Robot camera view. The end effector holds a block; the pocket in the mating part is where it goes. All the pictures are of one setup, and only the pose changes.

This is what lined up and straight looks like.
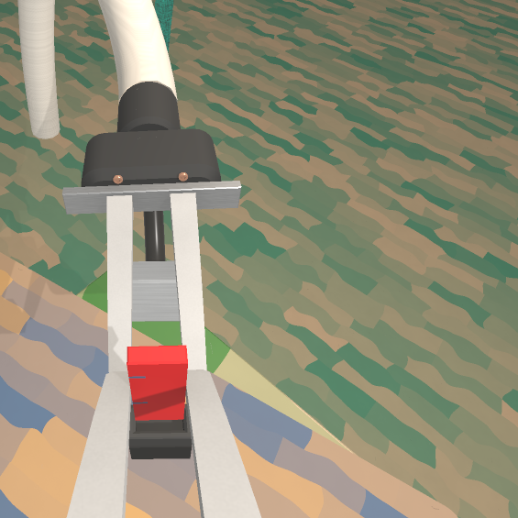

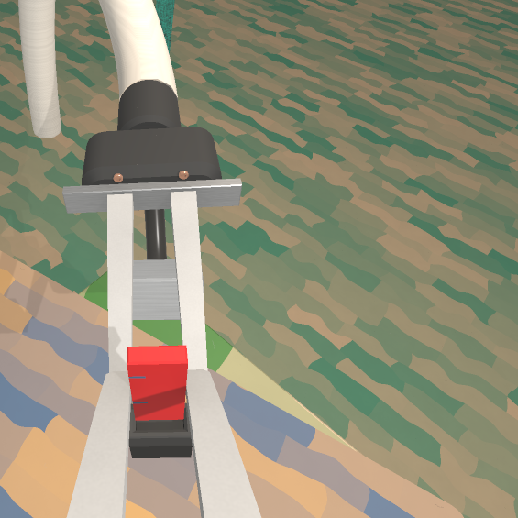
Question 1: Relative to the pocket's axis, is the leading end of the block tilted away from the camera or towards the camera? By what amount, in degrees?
0°
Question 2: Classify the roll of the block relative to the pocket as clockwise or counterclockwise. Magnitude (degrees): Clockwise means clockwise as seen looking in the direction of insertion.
0°
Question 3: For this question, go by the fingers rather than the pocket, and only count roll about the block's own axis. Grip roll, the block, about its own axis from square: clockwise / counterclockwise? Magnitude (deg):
0°
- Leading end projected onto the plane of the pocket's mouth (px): (159, 419)
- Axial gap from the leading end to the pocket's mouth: 6.3 mm

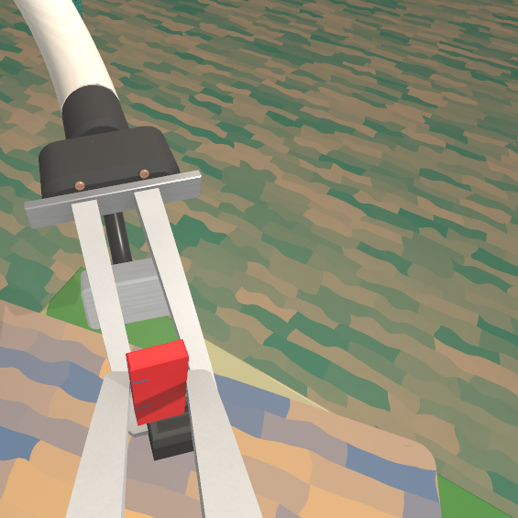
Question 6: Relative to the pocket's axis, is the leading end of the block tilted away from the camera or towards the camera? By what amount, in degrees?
0°
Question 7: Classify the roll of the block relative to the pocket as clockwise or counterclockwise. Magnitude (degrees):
2° counterclockwise
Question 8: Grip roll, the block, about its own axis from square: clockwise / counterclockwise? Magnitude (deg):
14° counterclockwise
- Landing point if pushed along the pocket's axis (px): (159, 419)
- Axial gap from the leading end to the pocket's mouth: 5.6 mm

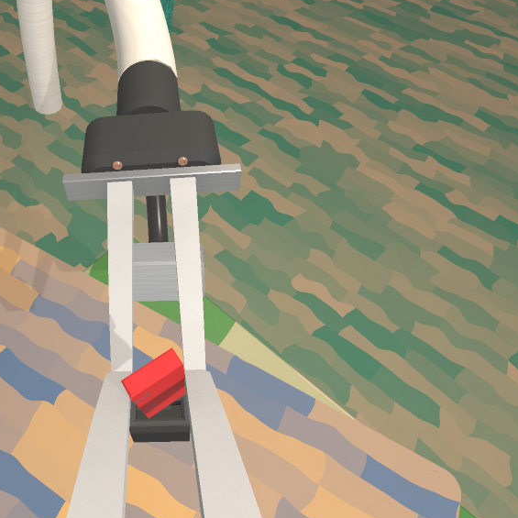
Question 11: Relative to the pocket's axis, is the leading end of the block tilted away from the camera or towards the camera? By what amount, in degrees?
8° away
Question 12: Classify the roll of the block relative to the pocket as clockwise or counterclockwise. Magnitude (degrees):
30° counterclockwise
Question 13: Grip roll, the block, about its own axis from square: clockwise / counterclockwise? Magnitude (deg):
30° counterclockwise
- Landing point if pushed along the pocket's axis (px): (165, 408)
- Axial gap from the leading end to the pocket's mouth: 10.8 mm
